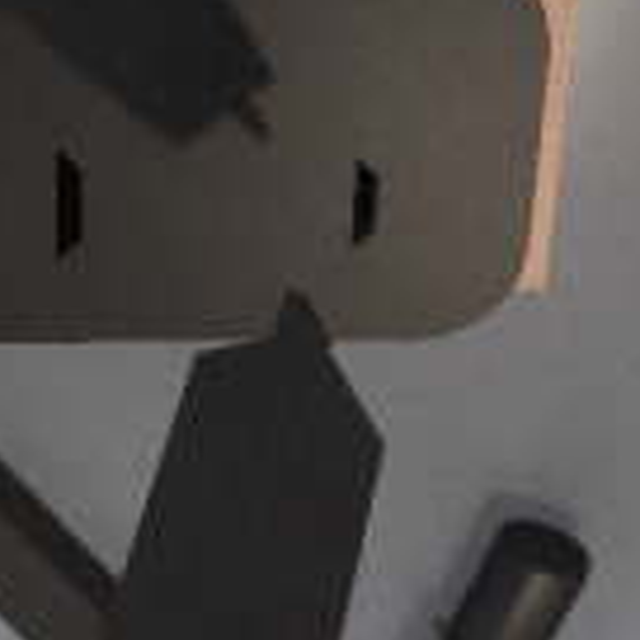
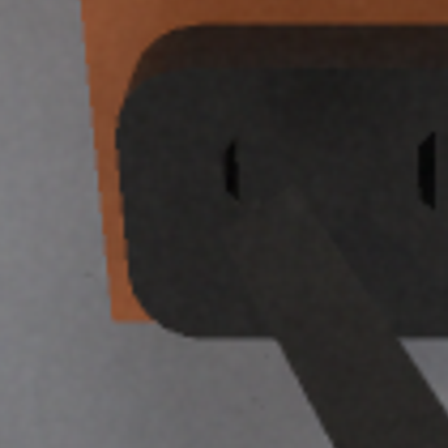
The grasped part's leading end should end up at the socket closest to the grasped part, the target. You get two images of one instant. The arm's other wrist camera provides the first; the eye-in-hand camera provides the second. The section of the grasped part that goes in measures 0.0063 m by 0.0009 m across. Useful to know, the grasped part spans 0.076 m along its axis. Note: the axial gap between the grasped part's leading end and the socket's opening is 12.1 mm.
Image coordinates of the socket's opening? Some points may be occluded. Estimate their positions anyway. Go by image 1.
(365, 204)

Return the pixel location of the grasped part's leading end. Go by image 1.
(312, 317)

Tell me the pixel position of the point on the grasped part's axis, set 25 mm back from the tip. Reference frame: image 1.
(228, 621)

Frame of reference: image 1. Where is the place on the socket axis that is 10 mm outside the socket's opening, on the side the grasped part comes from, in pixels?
(384, 292)

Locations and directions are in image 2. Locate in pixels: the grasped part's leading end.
(267, 222)

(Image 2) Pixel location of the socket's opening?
(230, 172)

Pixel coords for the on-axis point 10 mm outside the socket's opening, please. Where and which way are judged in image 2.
(220, 215)

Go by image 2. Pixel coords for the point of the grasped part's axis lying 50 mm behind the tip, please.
(394, 432)

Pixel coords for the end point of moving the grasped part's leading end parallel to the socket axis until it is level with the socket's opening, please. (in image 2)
(277, 169)

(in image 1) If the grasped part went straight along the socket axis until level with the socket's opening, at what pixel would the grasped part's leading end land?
(294, 209)

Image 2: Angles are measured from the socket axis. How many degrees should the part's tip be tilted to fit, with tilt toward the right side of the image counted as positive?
15°

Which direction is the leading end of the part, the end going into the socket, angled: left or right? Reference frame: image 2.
left

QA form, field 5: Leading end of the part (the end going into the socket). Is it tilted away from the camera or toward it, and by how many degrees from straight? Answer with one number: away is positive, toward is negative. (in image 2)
11°

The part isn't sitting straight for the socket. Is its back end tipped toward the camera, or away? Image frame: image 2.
Toward

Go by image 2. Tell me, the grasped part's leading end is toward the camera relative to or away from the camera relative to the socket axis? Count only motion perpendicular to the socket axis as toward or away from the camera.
toward

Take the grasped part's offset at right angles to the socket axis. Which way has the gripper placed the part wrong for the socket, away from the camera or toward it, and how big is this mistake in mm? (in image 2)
Toward the camera, 1.5 mm.

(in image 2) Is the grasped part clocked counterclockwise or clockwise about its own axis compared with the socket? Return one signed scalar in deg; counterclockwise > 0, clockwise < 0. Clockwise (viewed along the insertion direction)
28

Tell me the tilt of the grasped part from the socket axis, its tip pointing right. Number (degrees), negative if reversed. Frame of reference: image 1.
18

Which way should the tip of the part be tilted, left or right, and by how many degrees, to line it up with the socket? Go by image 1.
Left, 18 degrees
